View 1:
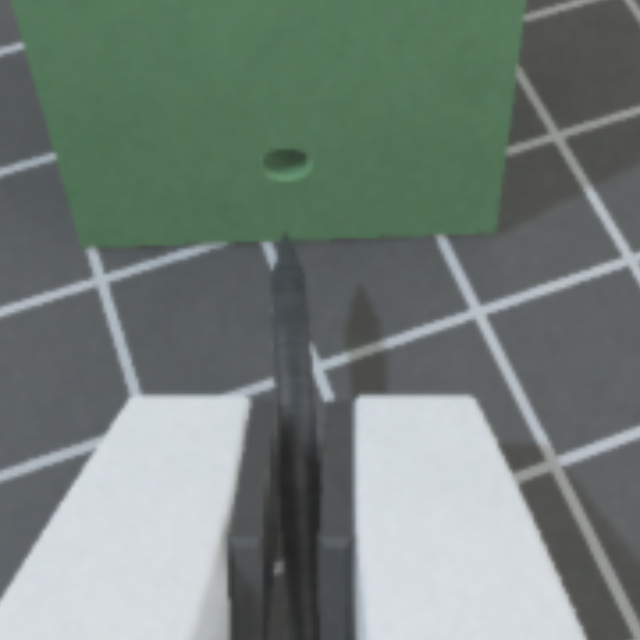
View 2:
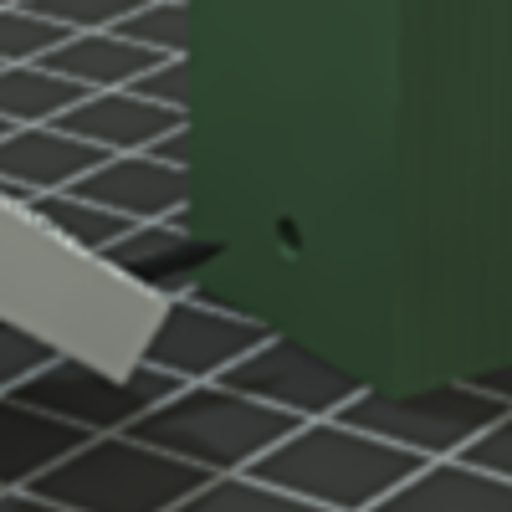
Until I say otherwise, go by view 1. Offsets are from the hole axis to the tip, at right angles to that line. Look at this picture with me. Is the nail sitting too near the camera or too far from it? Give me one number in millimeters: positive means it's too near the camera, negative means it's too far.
+1.2 mm

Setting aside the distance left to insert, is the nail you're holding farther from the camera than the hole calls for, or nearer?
Nearer

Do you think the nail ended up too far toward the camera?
Yes

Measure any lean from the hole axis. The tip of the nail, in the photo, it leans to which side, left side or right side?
left
